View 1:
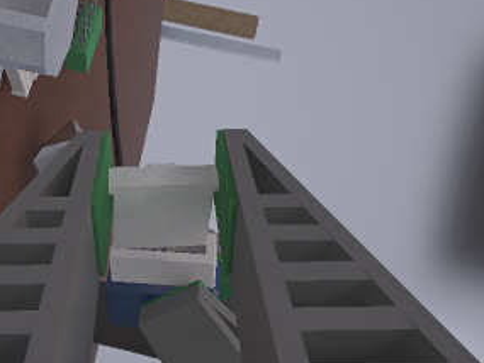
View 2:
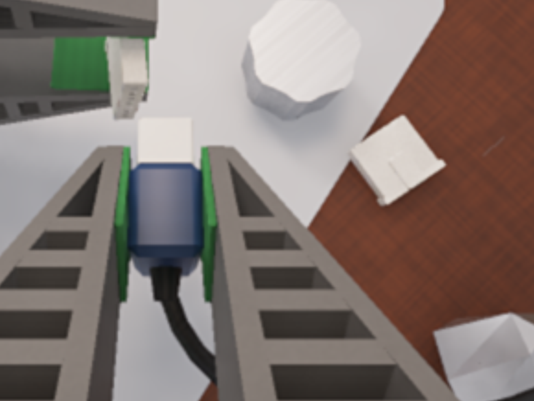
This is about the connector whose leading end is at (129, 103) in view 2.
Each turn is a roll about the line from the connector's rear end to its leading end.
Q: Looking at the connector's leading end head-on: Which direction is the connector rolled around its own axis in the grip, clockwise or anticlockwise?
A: clockwise

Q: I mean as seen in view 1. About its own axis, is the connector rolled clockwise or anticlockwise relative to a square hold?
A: anticlockwise

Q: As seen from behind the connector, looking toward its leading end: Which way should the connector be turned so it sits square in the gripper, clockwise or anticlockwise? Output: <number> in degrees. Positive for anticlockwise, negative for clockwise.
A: -5.3
